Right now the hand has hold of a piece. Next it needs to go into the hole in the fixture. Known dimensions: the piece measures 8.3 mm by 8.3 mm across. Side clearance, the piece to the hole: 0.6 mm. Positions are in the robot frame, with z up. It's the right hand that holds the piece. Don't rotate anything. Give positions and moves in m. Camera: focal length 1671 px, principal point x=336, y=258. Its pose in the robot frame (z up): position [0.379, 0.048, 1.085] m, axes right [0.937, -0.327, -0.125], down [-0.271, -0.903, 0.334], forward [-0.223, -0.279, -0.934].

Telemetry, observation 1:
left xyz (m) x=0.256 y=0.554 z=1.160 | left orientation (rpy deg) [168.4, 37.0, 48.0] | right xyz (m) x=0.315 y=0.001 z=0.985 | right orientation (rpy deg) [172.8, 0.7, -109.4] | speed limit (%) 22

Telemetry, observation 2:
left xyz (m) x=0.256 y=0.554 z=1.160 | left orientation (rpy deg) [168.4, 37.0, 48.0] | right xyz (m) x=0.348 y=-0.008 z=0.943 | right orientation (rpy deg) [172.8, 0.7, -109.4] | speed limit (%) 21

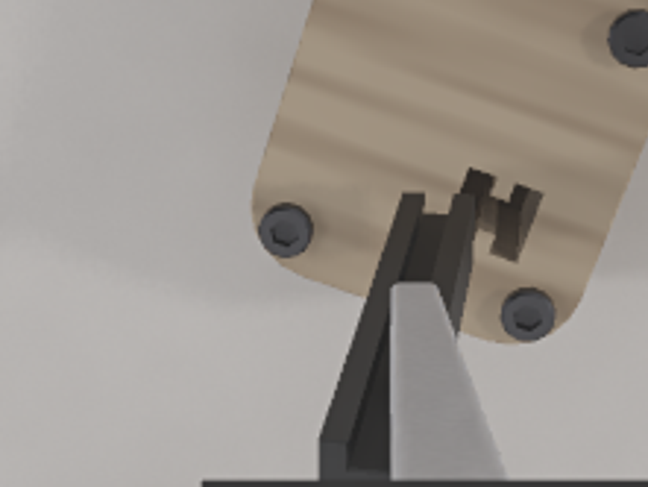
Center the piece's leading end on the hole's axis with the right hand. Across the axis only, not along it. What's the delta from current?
x=0.005 y=-0.003 z=0.000
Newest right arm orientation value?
[172.8, 0.7, -109.4]
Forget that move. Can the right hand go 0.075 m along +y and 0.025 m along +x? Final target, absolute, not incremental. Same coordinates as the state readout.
x=0.373 y=0.067 z=0.943
